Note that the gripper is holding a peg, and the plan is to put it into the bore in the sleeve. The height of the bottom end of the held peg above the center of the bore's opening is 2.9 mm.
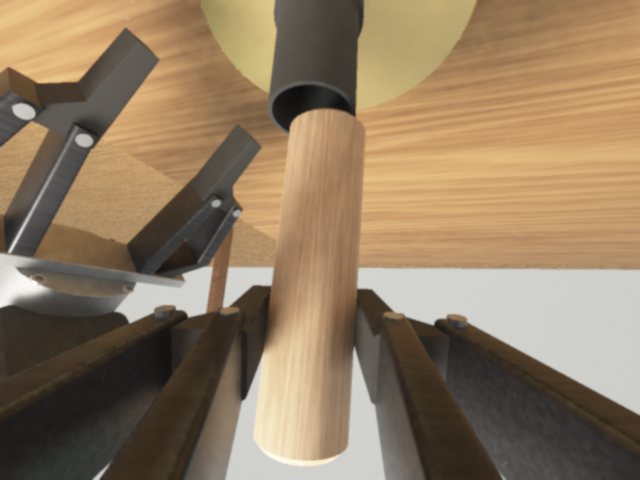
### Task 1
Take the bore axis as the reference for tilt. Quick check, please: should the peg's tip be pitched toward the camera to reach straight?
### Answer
No
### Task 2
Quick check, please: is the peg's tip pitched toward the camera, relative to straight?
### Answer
Yes
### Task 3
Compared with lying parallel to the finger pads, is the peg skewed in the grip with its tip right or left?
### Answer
Right
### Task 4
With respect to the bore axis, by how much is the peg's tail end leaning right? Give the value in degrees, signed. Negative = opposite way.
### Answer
-2
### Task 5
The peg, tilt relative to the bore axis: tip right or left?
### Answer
Right
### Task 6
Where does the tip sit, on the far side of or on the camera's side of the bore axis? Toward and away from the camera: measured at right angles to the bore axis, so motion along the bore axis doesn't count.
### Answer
Far side
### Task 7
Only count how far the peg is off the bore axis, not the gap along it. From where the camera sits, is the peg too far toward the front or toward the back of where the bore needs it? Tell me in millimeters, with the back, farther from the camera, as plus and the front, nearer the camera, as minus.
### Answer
+3.6 mm
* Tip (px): (328, 129)
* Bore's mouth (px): (311, 115)
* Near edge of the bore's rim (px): (312, 84)
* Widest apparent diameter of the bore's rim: 80 px
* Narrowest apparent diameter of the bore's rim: 53 px
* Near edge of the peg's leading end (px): (330, 108)
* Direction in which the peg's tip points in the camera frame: [0.09, -0.97, 0.21]
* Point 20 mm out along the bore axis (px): (308, 164)
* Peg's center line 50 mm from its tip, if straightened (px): (321, 260)
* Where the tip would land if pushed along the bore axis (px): (328, 122)
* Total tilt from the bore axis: 3 degrees
